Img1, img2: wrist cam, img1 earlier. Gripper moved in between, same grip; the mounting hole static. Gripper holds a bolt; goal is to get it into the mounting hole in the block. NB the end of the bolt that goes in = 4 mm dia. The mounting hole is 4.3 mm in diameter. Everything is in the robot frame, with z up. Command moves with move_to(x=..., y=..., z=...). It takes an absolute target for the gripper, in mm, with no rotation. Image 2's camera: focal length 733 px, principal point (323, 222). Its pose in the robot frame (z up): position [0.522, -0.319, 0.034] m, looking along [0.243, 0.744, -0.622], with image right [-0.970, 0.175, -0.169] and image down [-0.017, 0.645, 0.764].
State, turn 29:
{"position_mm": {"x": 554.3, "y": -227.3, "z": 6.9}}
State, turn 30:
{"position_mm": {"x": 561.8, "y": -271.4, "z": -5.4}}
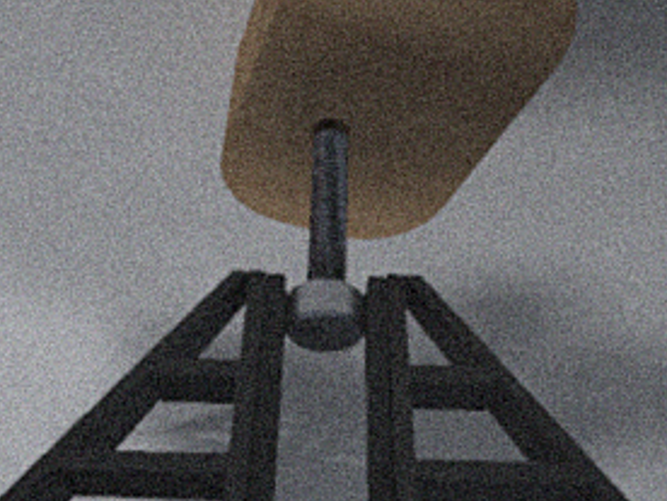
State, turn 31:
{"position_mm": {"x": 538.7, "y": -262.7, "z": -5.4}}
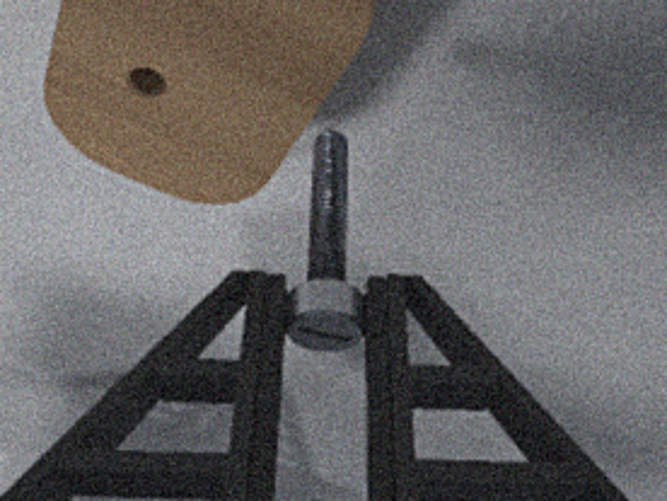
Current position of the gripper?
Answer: {"x": 538.7, "y": -262.7, "z": -5.4}
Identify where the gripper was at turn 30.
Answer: {"x": 561.8, "y": -271.4, "z": -5.4}
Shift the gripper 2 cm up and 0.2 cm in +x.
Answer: move_to(x=540.7, y=-262.7, z=14.6)
